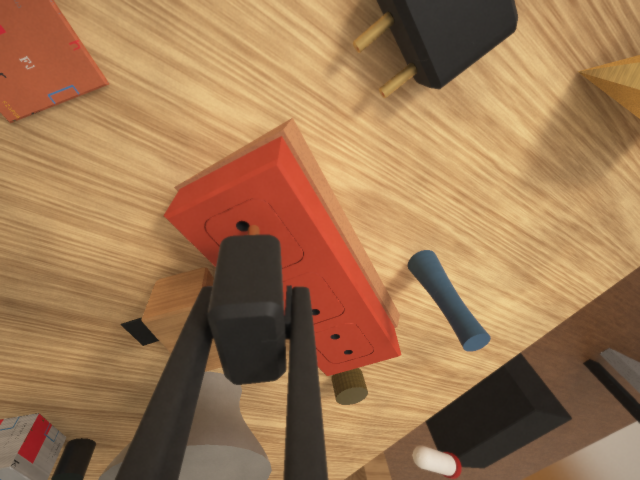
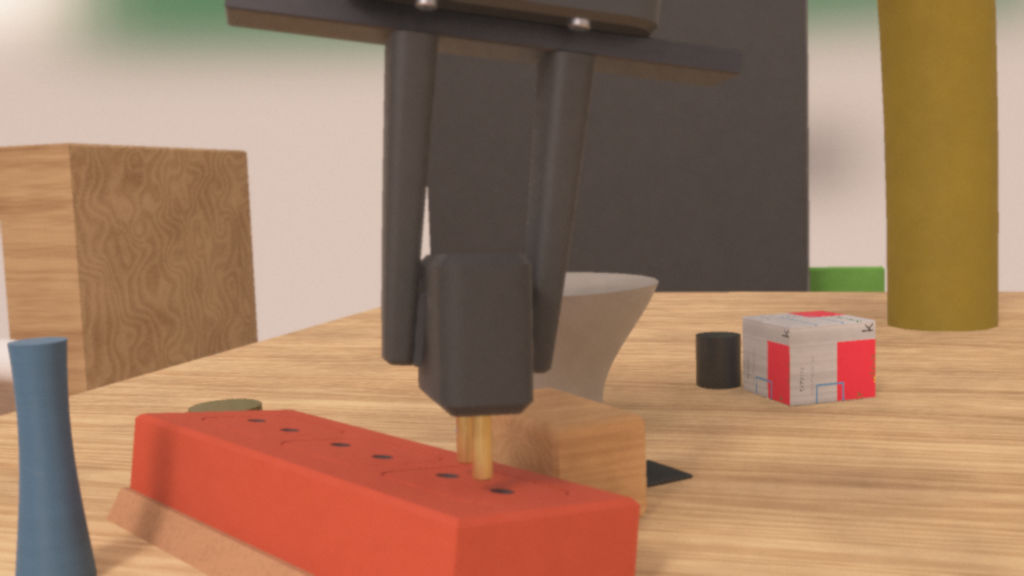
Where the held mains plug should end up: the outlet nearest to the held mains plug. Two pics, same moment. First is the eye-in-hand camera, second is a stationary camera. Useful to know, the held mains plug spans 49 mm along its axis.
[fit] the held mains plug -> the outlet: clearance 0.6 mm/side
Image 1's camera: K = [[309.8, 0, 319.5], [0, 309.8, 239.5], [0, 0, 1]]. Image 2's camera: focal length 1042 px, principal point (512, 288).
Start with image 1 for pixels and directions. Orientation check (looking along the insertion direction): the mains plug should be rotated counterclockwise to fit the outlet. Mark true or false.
True
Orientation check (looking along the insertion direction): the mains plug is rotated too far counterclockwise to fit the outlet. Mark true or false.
False
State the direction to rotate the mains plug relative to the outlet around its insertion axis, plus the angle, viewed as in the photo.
counterclockwise, 29.1°
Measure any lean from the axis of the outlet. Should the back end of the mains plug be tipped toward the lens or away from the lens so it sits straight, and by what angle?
Away from the lens, 1.9°
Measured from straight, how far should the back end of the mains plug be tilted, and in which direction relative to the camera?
1.9°, away from the camera
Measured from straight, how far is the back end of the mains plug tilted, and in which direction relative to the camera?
1.9°, toward the camera
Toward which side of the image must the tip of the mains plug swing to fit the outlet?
Right
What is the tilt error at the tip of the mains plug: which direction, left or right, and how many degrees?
Left, 5.2°
